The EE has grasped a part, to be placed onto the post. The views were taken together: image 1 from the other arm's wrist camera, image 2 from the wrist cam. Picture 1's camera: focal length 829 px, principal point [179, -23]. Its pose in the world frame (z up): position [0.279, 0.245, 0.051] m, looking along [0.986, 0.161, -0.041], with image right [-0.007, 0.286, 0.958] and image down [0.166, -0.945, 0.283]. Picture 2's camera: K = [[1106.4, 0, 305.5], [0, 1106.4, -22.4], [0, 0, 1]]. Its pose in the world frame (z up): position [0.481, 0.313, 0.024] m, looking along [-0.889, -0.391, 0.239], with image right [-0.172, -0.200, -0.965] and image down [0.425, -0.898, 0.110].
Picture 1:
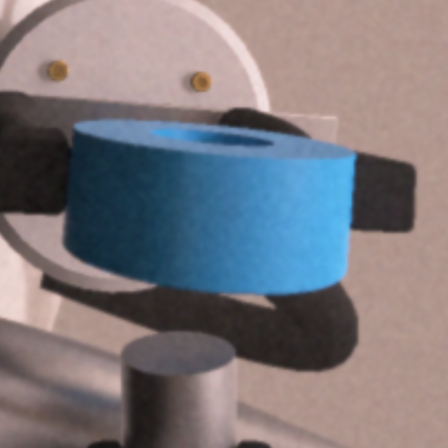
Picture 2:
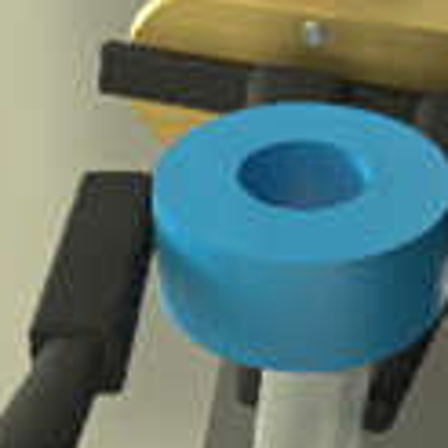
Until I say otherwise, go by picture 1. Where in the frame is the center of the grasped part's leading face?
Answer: [202, 252]

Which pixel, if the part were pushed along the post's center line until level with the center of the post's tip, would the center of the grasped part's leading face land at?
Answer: [203, 342]

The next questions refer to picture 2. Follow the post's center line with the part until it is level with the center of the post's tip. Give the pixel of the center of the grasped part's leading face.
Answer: [293, 347]

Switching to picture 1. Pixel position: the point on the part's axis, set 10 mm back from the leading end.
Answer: [210, 167]

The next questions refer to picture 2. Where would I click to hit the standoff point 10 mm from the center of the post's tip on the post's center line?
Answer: [331, 267]

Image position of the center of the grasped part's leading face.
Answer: [302, 275]

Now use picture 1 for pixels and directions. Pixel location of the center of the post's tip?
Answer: [178, 352]

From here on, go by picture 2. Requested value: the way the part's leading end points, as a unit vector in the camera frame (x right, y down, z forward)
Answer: [-0.01, 0.93, 0.36]

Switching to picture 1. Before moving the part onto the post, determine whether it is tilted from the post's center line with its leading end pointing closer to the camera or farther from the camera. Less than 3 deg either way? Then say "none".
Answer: none

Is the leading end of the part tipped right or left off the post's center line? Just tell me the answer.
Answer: left

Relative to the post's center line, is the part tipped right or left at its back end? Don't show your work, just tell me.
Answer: right

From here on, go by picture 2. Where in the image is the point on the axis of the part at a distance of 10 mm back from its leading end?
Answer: [303, 201]

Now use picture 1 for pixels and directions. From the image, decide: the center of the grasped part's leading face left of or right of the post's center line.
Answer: right

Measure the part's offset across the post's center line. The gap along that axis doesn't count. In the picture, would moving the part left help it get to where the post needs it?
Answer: Yes

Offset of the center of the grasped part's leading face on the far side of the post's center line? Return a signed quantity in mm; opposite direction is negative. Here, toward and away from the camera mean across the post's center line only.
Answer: +3

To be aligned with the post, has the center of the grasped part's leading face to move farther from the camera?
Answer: no

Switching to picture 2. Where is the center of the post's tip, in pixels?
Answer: [321, 336]

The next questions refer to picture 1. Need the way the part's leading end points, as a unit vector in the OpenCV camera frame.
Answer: [-0.09, 0.99, -0.09]

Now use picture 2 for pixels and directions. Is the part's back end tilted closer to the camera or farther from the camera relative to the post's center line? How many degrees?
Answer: 0.8 deg closer

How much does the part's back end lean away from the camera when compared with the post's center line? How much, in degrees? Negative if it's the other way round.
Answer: -0.8

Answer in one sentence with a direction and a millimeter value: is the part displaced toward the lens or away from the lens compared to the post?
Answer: It is displaced 3 mm toward the lens.

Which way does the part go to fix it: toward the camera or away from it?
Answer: Away from the camera, 3 mm.
